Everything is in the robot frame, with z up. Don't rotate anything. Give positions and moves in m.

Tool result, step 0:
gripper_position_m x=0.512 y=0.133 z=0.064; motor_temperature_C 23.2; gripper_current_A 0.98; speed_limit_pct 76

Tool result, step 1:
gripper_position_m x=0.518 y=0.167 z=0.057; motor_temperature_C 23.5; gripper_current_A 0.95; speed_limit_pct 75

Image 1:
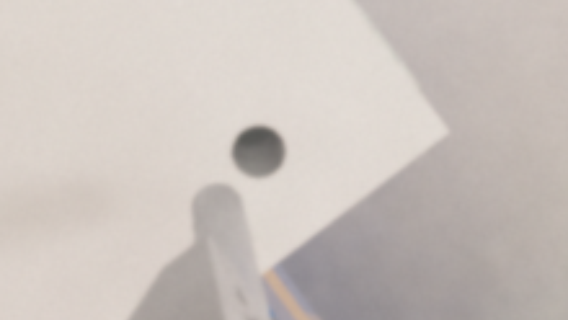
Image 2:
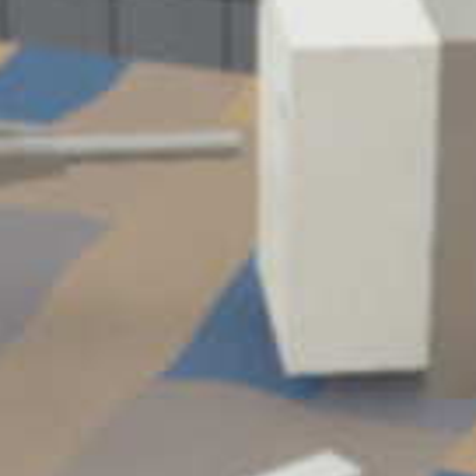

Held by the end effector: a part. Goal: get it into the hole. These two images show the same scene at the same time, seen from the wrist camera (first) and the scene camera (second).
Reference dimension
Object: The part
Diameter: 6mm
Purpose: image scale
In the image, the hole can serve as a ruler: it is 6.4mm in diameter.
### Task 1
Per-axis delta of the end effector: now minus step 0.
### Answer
x=0.006 y=0.034 z=-0.007
